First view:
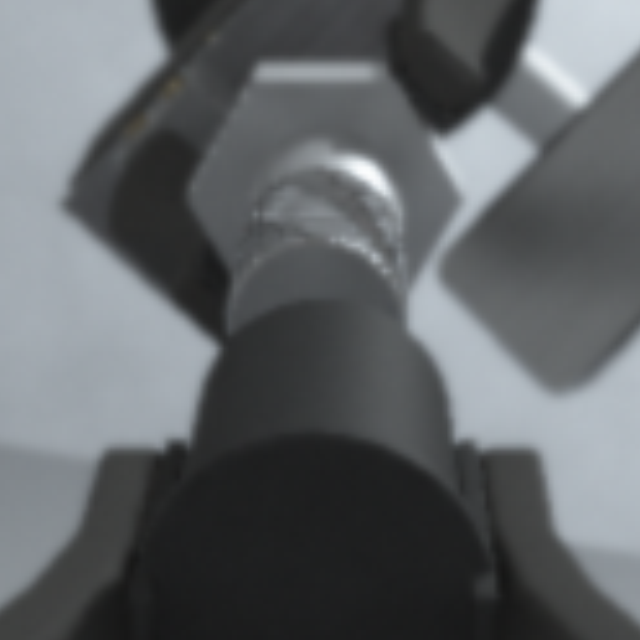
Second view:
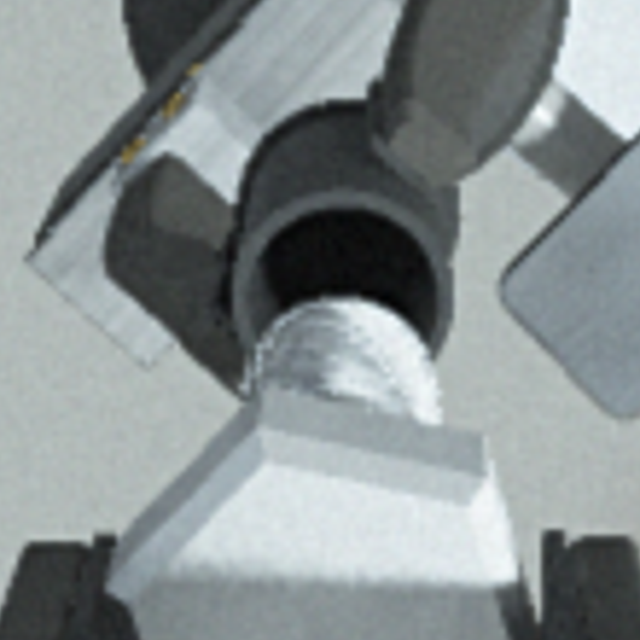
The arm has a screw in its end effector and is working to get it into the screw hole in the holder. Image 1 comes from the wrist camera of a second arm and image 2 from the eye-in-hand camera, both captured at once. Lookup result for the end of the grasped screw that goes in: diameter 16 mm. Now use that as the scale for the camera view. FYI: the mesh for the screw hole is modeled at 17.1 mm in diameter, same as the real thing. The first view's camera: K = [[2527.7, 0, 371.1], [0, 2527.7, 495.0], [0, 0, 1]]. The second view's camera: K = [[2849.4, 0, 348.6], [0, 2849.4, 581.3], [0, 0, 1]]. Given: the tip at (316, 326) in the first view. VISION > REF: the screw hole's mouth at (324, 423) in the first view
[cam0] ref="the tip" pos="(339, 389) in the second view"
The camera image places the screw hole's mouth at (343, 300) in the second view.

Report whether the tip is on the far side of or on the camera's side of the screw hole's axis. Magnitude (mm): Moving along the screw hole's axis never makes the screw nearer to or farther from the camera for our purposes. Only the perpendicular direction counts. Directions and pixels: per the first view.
0.9 mm to the camera's side
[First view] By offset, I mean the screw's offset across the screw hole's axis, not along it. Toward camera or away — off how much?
0.9 mm toward the camera.
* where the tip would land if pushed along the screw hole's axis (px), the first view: (310, 410)
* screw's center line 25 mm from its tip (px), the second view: (335, 483)
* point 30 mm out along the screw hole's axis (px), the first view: (330, 317)
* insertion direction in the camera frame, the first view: [0.00, 0.34, -0.94]
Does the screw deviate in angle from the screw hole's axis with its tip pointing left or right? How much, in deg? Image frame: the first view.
0°
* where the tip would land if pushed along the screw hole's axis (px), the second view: (343, 316)
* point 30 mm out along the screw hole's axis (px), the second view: (338, 393)
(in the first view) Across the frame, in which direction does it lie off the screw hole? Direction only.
left
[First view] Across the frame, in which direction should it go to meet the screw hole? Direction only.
right
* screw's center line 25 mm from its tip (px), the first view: (322, 254)
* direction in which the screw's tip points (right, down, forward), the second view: [0.01, -0.34, 0.94]
